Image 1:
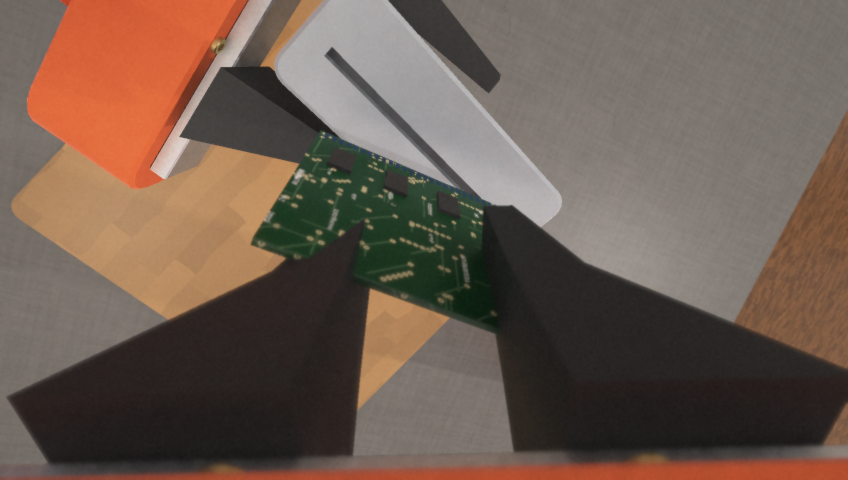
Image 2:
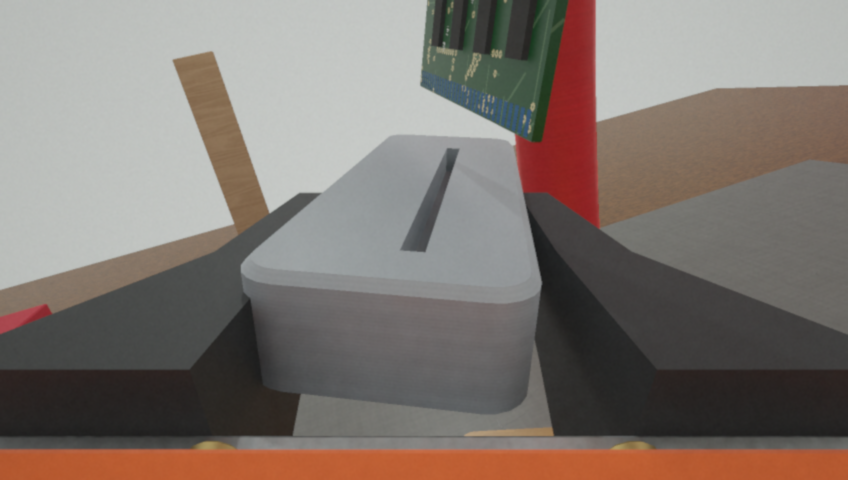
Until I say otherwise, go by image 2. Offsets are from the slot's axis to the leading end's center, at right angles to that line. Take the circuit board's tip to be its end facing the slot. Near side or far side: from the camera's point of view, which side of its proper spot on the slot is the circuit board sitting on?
Far side
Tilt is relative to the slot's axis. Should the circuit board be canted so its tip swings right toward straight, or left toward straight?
Right
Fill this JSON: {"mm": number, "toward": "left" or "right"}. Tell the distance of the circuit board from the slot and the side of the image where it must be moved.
{"mm": 3.6, "toward": "left"}
